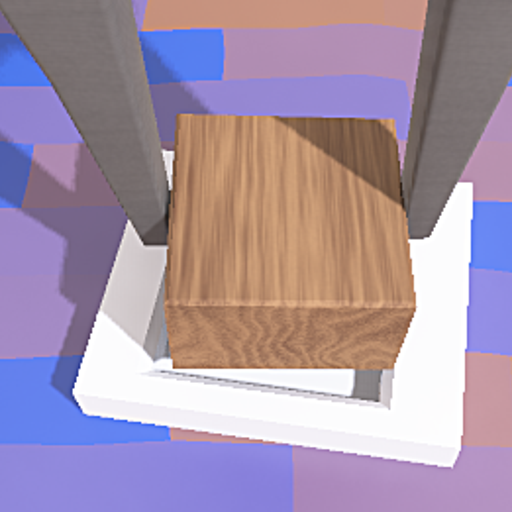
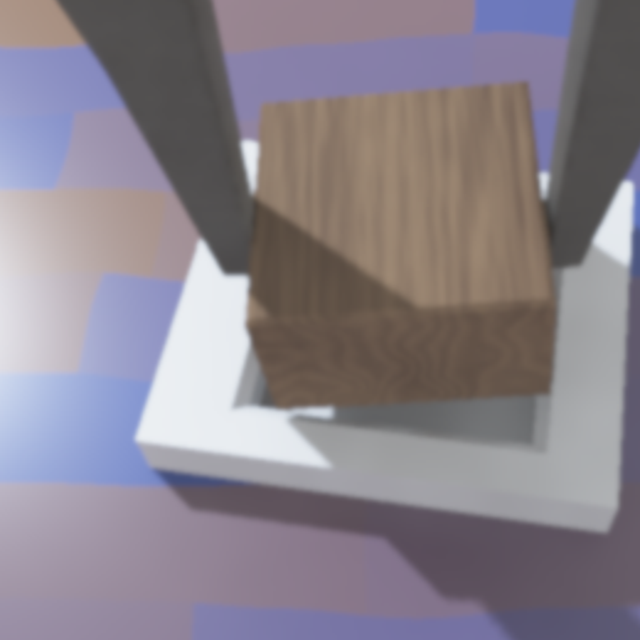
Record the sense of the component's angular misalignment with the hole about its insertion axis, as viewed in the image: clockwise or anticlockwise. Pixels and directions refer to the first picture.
anticlockwise
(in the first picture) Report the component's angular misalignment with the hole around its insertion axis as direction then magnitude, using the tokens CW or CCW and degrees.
CCW 10
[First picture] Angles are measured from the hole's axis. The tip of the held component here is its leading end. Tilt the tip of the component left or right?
Right
